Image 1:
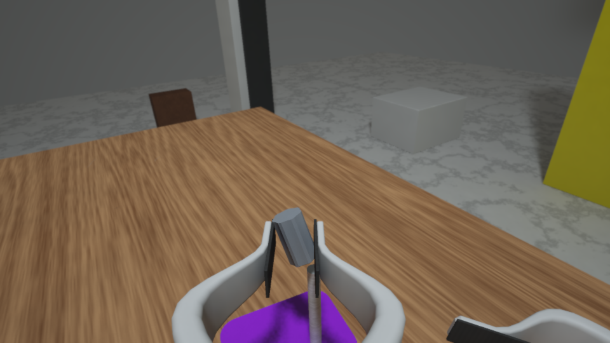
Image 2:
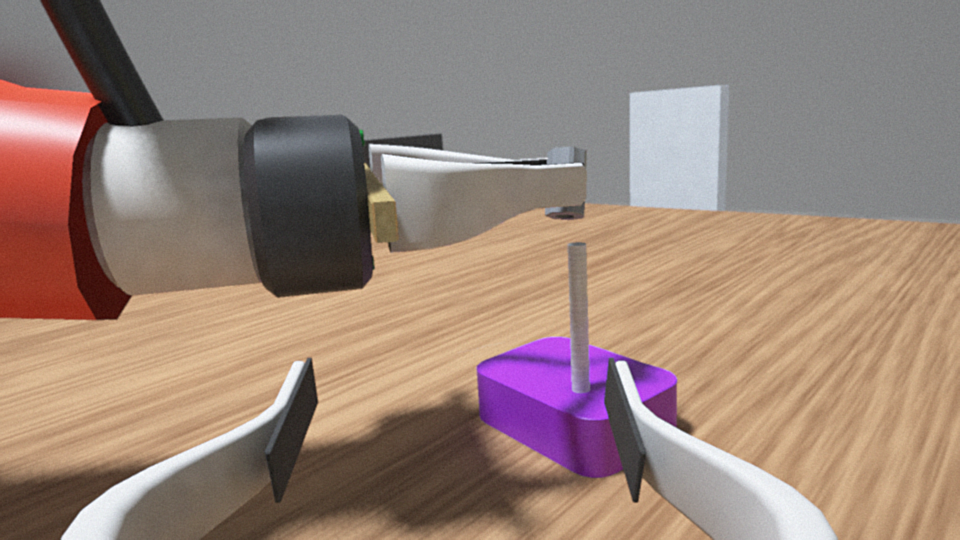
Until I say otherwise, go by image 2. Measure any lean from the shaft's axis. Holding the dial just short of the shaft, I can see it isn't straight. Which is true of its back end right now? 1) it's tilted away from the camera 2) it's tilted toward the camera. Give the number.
1
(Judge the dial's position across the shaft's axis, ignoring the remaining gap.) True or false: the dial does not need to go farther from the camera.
True
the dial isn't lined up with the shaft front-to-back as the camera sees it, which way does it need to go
forward, toward the camera
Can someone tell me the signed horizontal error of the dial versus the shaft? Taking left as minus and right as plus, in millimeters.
-3.8 mm
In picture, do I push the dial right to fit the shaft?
Yes
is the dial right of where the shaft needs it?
no
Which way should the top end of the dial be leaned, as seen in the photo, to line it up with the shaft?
Left
